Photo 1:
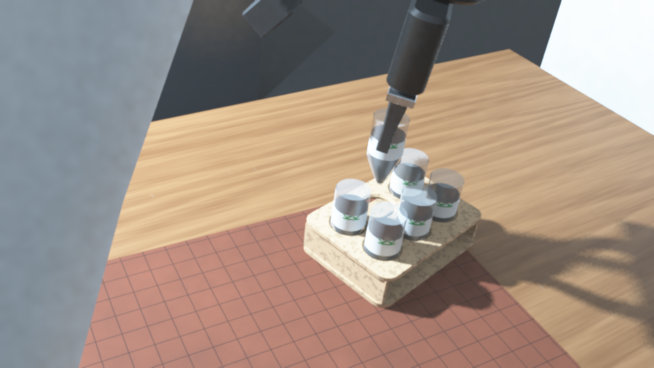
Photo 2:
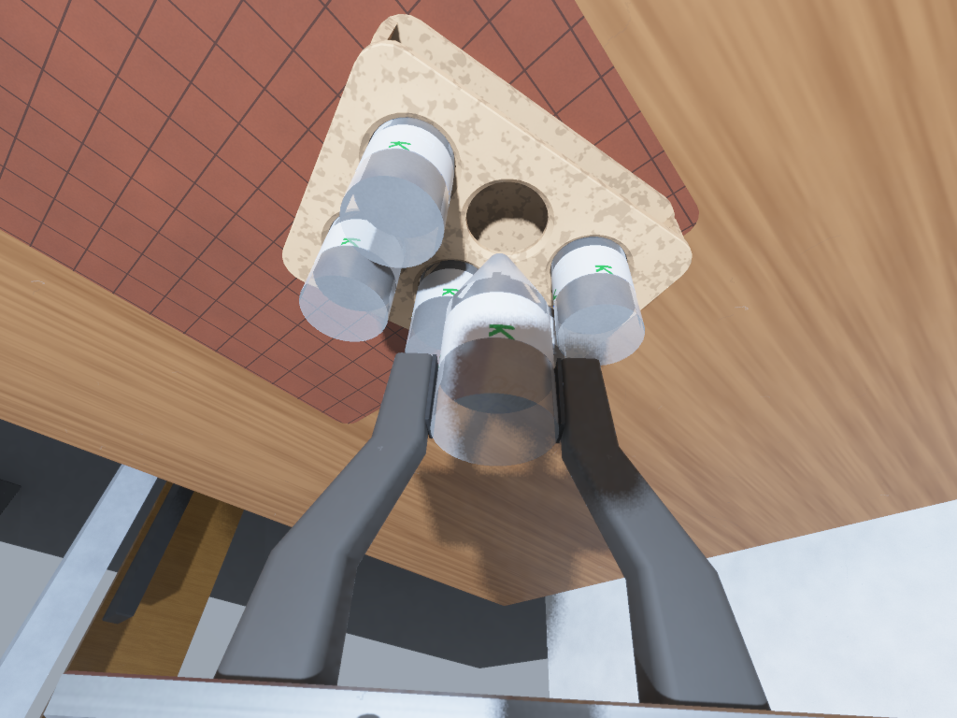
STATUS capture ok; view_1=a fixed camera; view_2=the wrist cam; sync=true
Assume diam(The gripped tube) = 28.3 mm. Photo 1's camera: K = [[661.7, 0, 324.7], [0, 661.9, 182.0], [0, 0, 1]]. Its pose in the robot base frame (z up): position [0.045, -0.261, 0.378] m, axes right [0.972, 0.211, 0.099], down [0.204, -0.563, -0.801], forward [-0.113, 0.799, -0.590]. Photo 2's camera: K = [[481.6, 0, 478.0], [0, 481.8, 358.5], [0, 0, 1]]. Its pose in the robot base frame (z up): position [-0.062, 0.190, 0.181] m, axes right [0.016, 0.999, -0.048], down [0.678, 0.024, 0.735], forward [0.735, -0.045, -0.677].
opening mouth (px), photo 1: [378, 205]
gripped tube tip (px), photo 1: [379, 182]
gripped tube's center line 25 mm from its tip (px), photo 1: [384, 157]
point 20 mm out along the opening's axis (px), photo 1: [381, 186]
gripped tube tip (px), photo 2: [499, 262]
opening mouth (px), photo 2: [506, 223]
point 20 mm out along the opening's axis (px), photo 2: [506, 257]
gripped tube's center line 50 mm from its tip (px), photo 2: [495, 388]
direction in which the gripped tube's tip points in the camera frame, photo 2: [0.05, -0.73, 0.68]
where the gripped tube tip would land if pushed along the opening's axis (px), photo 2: [500, 217]
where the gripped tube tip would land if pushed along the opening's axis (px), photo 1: [375, 206]
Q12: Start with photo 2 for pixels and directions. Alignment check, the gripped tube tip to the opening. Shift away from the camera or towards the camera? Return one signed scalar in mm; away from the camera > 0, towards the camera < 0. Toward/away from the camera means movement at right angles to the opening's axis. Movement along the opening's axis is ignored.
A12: 2.3
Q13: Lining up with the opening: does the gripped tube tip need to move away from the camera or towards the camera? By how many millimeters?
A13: away, 2.3 mm
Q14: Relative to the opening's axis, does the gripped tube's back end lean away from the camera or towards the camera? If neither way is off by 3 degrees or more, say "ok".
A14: ok
